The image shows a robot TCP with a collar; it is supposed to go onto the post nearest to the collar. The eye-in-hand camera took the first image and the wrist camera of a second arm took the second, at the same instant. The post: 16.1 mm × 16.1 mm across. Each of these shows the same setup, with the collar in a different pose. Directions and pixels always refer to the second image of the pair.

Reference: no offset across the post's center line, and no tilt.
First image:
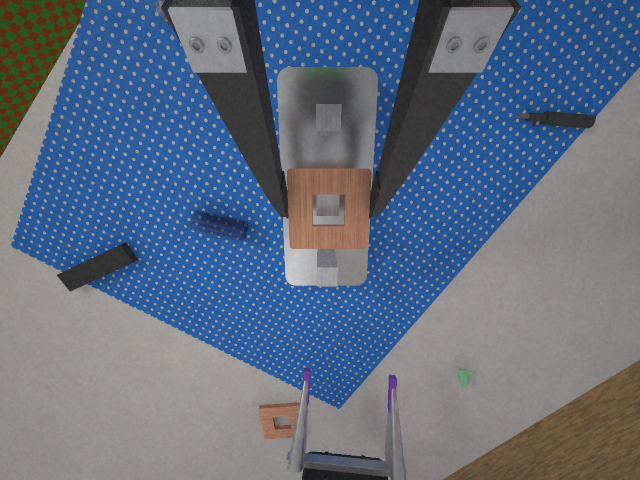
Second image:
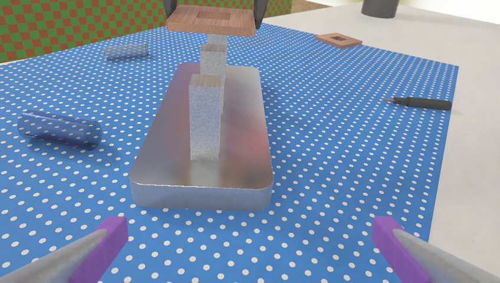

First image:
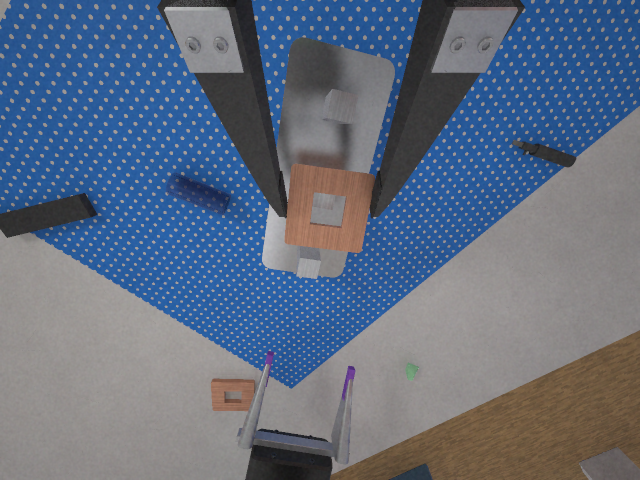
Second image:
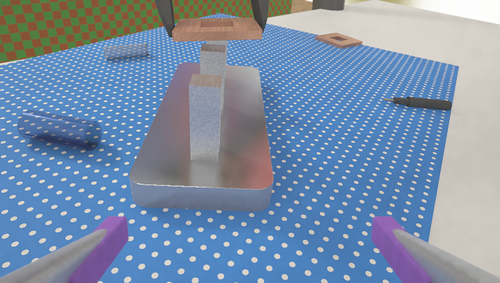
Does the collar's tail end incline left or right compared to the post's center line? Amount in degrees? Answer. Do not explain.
Left, 4.4 degrees

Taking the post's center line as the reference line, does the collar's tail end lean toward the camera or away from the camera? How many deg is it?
Away, 4.6 degrees
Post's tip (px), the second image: (213, 47)

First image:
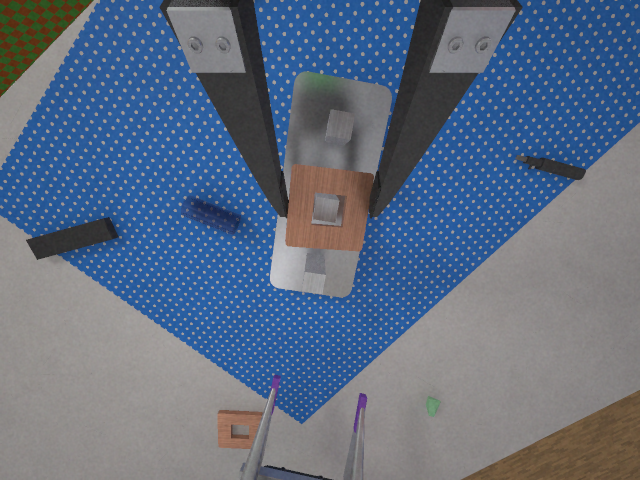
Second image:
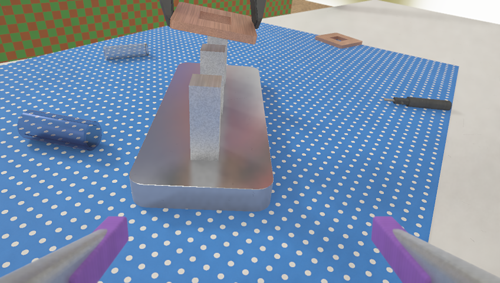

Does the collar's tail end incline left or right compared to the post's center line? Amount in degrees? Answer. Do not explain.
Right, 7.5 degrees

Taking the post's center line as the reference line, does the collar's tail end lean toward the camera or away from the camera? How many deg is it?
Toward, 0.8 degrees
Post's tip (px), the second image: (213, 47)
